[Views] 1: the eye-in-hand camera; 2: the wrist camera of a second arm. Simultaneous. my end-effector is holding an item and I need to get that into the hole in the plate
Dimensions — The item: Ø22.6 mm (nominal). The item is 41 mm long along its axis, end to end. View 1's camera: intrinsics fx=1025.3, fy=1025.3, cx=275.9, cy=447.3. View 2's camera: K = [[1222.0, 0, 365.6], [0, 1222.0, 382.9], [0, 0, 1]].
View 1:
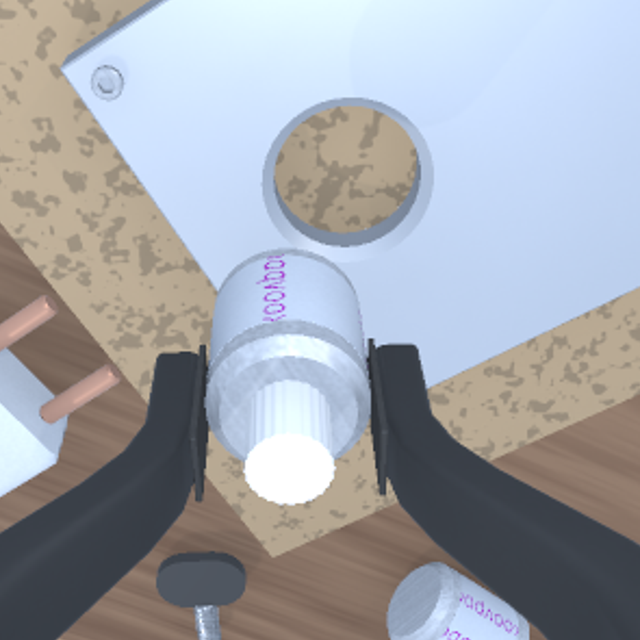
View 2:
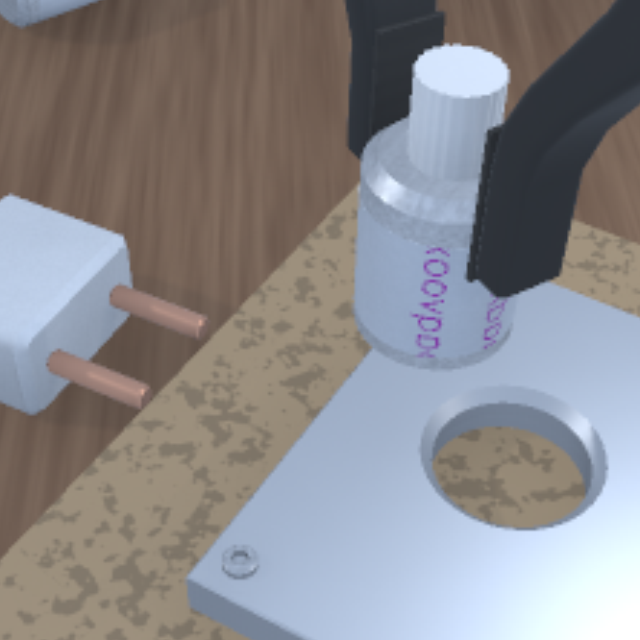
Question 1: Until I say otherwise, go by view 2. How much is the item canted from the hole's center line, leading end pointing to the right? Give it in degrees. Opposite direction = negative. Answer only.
0

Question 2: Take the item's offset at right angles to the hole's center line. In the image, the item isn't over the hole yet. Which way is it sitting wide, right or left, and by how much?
Left, 15.1 mm

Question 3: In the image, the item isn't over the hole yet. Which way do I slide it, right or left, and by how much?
Right, 15.1 mm

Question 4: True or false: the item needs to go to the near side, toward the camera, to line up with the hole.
True
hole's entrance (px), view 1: [347, 183]
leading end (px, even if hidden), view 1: [286, 308]
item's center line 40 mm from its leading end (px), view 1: [289, 462]
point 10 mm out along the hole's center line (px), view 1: [351, 207]
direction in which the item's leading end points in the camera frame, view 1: [0.00, -0.60, 0.80]
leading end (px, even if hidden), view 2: [432, 322]
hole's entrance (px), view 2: [513, 454]
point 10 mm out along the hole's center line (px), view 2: [522, 411]
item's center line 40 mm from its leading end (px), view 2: [460, 81]
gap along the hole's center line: 24.0 mm
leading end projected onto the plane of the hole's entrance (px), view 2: [418, 432]
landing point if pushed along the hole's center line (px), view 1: [285, 242]

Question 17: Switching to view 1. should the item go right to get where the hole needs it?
yes

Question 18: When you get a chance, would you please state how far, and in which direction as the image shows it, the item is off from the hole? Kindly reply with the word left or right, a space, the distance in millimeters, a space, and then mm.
left 11.6 mm
